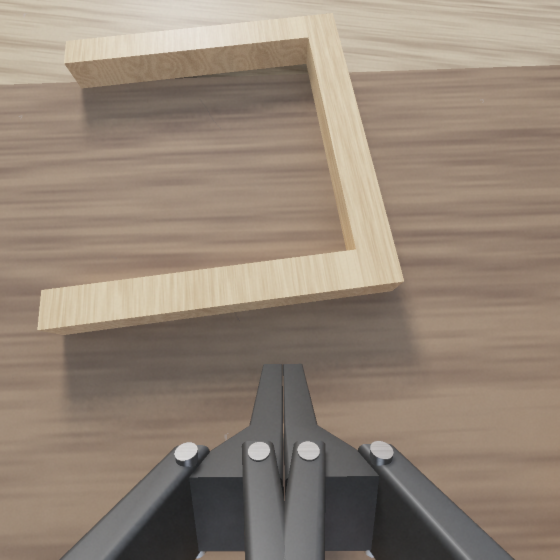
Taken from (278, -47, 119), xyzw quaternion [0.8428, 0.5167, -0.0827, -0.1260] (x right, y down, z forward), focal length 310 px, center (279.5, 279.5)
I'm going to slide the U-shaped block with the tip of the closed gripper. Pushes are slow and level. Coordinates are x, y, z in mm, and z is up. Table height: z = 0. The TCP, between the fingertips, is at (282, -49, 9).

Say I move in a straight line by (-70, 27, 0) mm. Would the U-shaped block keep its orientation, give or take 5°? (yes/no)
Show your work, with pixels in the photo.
The push goes from (283, 391) to (262, 196).
In the photo, it goes mostly up.
The center of mass is at (253, 150). Projected to the push's height, it's at (252, 146).
The push's line passes through the center of mass.
Pushing up, through the center of mass, slides it with almost no turn.
Answer: yes
